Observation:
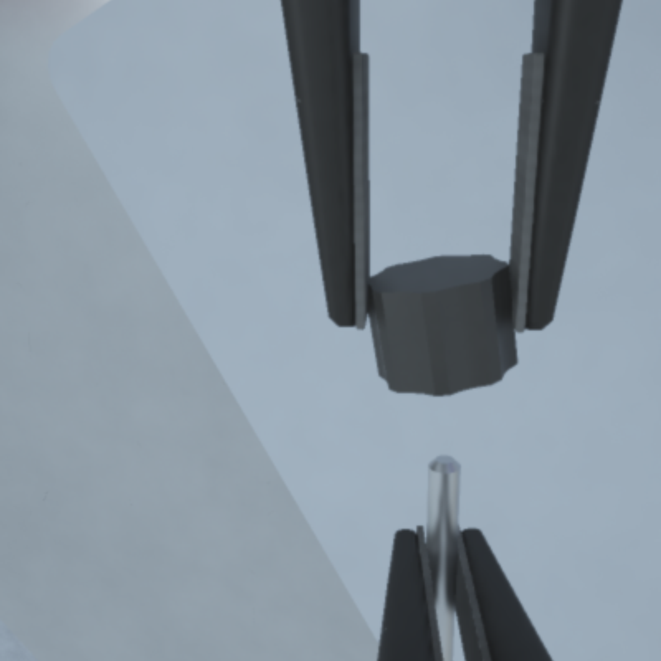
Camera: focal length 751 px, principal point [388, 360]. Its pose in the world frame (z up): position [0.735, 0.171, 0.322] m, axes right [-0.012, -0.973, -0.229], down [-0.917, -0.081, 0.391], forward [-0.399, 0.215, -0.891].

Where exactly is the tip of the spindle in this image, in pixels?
[444, 459]
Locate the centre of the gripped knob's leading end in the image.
[447, 369]
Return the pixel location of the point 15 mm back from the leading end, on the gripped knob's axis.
[436, 286]
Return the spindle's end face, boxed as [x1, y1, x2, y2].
[435, 455, 453, 463]
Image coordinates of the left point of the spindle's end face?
[435, 458]
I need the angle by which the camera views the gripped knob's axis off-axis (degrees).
69°
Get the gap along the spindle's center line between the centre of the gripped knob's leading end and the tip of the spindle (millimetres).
18.9 mm
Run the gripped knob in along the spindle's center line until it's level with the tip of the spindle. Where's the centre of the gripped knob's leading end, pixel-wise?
[444, 465]
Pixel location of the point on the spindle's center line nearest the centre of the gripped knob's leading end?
[447, 364]
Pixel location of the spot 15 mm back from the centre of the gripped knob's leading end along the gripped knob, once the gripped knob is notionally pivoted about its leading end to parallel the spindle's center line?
[450, 285]
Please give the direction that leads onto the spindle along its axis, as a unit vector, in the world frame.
[-1.00, 0.00, 0.07]
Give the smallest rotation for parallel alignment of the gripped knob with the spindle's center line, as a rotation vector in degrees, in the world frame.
[-1, 2, -9]
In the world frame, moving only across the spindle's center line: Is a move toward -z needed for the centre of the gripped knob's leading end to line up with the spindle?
Yes
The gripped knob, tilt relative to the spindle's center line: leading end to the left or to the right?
Right
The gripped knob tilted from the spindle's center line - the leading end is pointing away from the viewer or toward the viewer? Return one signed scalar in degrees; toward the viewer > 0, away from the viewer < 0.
-1
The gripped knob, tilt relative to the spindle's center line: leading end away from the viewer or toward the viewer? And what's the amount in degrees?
Away, 1°
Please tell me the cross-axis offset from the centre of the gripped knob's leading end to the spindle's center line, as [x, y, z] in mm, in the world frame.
[-0.2, 0.4, -2.4]
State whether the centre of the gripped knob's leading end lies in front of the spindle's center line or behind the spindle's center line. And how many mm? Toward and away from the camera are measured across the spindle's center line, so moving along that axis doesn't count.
In front, 2.5 mm
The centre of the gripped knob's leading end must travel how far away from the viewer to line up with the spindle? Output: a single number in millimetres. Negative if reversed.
2.5
